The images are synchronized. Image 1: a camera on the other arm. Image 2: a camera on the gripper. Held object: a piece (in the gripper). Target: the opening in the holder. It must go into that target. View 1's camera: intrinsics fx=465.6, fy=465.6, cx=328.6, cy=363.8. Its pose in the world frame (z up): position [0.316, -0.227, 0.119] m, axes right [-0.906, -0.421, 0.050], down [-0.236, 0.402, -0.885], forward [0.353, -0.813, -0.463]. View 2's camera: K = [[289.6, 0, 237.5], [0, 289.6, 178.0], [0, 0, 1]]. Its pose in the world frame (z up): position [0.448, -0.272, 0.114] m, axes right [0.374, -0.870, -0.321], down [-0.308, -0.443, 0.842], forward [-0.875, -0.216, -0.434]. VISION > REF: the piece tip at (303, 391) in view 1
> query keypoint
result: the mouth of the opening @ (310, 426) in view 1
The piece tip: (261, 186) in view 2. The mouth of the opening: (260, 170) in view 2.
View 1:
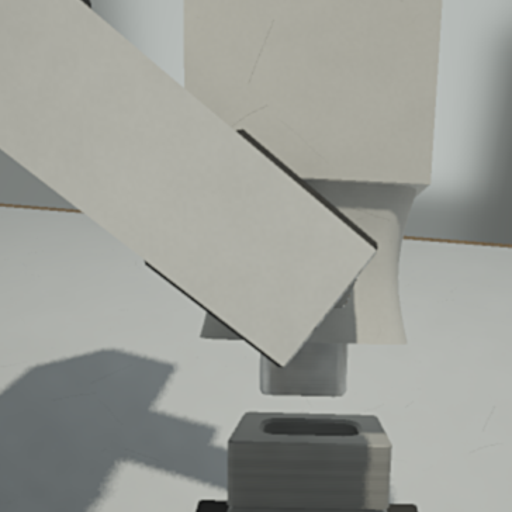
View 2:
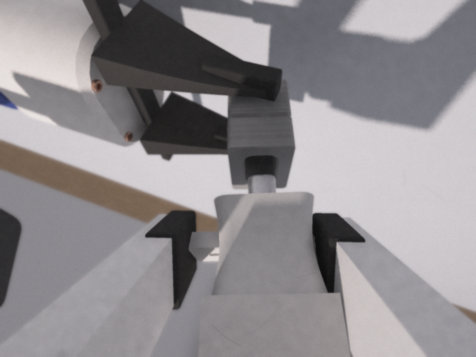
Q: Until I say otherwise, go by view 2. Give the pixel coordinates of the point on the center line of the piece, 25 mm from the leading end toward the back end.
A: (265, 252)
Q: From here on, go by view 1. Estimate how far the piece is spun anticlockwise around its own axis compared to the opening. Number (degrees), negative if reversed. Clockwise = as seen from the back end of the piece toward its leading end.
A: 1.5
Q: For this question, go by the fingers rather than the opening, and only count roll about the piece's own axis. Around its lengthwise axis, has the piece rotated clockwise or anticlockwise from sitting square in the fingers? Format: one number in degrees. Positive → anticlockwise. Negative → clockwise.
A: 1.5
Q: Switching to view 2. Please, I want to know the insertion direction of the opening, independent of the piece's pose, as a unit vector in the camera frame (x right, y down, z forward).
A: [-0.01, -0.88, 0.48]
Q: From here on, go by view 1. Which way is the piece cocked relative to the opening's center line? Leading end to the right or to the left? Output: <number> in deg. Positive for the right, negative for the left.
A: 0.0
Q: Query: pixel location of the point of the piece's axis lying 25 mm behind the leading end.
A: (306, 274)
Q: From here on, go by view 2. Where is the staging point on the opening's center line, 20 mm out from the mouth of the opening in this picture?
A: (262, 218)
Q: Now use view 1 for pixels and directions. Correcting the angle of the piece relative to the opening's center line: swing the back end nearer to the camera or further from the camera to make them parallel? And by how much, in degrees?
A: 0.0°
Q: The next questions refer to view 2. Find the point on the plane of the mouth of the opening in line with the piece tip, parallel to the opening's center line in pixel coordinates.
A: (260, 168)
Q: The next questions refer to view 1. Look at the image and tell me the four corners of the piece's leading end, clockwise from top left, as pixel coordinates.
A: (264, 386), (341, 388), (345, 397), (260, 395)
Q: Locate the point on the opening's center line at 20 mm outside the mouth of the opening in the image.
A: (313, 335)
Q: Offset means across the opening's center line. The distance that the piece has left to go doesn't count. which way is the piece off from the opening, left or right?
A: left
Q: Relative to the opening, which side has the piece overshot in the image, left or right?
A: Left
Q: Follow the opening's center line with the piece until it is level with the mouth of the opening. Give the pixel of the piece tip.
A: (302, 426)
